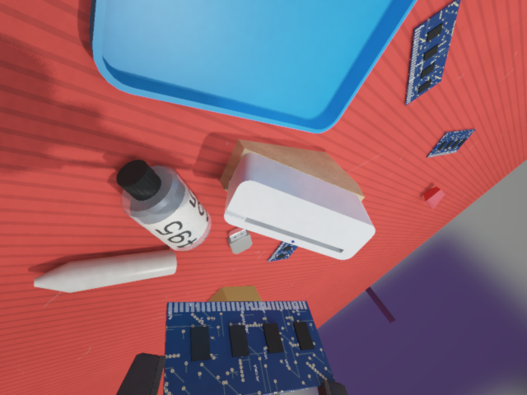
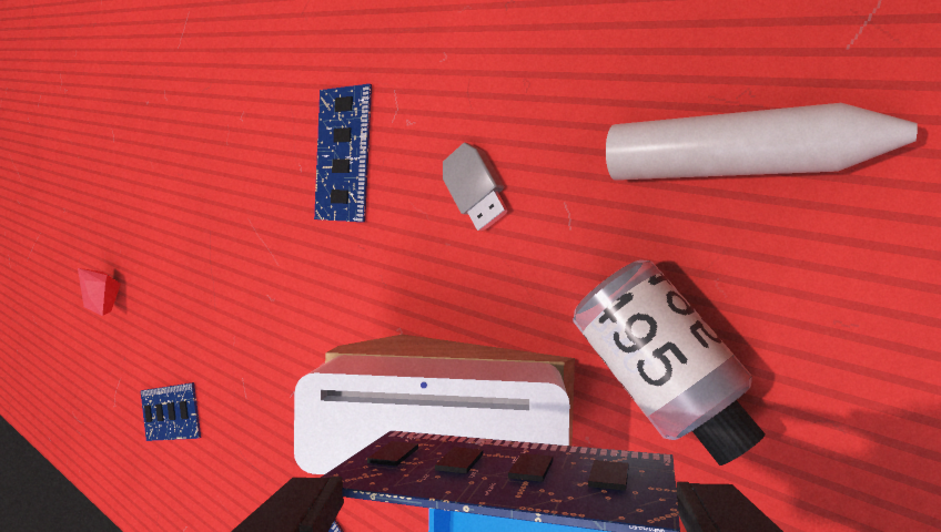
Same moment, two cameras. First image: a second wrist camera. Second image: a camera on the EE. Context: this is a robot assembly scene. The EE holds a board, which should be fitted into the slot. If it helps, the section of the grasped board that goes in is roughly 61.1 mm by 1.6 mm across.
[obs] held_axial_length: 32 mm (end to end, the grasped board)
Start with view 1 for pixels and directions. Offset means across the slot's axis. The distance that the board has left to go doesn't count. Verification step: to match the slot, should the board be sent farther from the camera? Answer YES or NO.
YES
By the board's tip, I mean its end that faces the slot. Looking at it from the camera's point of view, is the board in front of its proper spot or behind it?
front
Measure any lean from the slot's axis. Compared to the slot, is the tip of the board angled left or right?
Left.
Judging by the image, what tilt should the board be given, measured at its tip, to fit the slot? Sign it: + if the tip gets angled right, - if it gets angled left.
11°
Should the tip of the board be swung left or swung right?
It should be swung right.
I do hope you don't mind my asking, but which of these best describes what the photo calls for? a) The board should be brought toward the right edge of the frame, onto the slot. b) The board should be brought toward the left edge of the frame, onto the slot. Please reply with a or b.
a
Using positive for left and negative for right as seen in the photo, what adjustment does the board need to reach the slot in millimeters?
-27.0 mm
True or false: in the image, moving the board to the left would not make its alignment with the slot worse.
False
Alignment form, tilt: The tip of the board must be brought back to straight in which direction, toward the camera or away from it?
The tip must be brought back 7° away from the camera.
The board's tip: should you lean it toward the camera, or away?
away
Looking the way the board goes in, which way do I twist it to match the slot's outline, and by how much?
Clockwise, 2°
